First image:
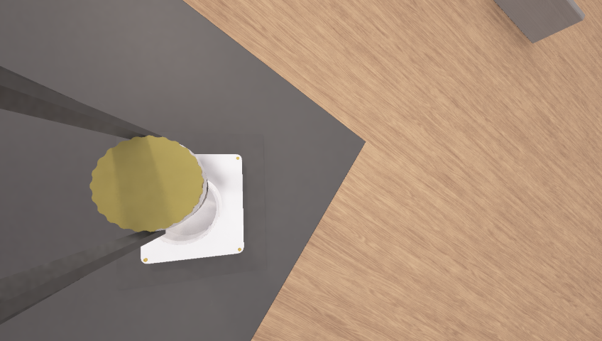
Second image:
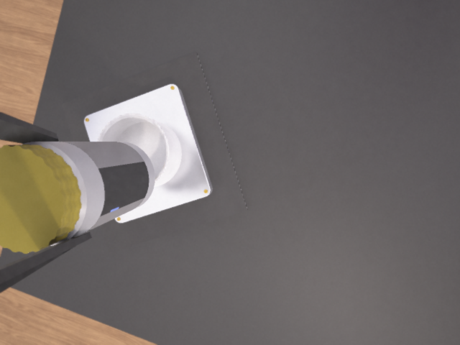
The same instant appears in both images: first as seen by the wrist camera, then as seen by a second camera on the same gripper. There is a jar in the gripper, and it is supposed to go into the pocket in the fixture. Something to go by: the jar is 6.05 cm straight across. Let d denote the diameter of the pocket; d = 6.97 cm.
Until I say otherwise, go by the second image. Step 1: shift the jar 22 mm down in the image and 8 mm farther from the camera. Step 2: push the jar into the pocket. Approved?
No. That move goes the wrong way. Tilt the jar's rear end 5.3° up in the image and 4.0° closer to the camera, pivoting on its leading end. Move the jar 22 mm up in the image and 8 mm farther from the camera. Then push it straight in.
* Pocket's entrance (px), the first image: (182, 209)
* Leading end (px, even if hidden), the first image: (175, 188)
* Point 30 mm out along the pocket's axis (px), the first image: (176, 213)
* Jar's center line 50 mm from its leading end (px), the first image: (165, 186)
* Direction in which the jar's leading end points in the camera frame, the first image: [-0.36, 0.11, 0.93]
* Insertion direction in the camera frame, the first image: [-0.27, 0.05, 0.96]
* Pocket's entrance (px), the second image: (131, 152)
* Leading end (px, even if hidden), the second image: (124, 175)
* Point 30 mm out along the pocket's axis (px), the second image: (114, 150)
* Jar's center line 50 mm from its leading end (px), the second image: (82, 185)
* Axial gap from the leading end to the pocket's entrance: 29 mm
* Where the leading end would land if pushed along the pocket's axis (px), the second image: (139, 174)
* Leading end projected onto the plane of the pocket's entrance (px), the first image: (182, 188)
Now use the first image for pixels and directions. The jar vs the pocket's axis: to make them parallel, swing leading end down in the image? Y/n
No
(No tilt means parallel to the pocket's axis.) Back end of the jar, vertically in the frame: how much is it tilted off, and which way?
3.9°, up
